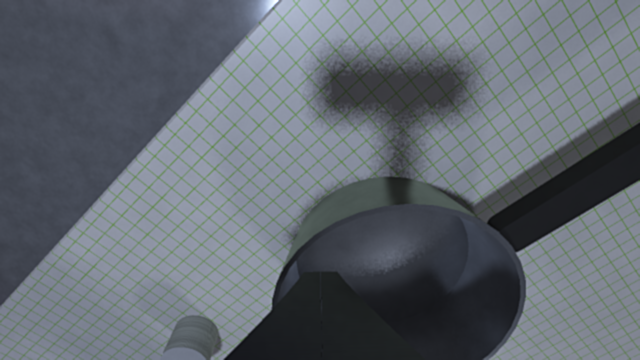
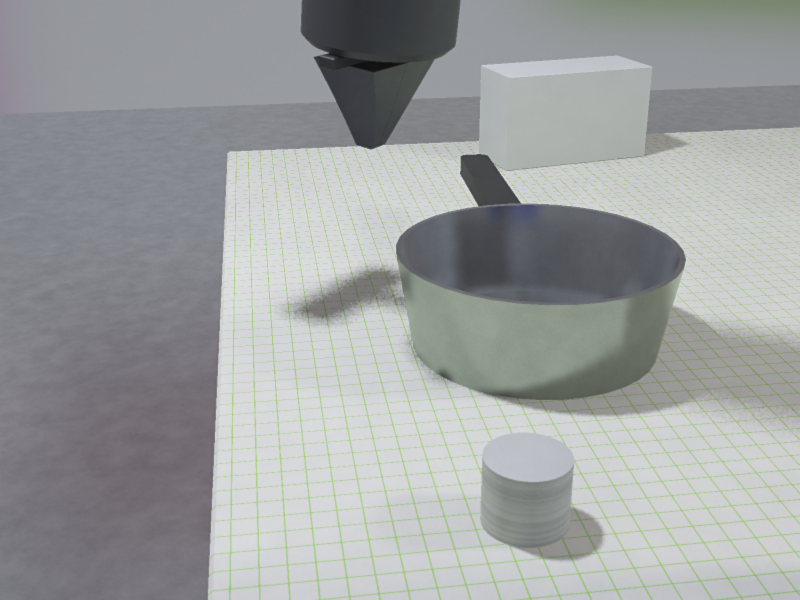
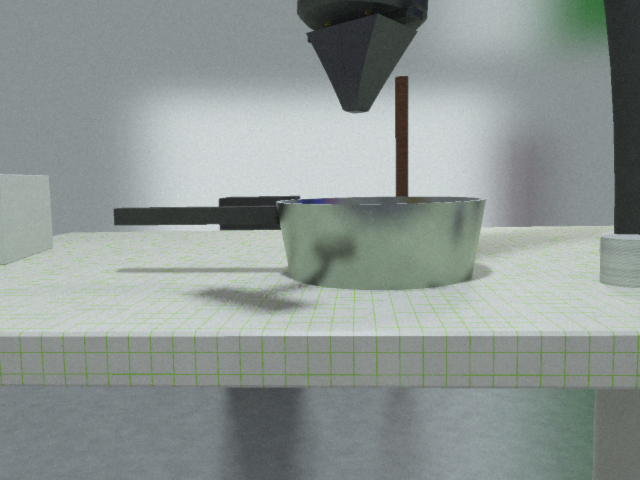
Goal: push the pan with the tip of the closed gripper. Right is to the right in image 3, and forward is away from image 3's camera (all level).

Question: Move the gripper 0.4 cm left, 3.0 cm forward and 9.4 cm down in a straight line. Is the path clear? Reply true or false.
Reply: false
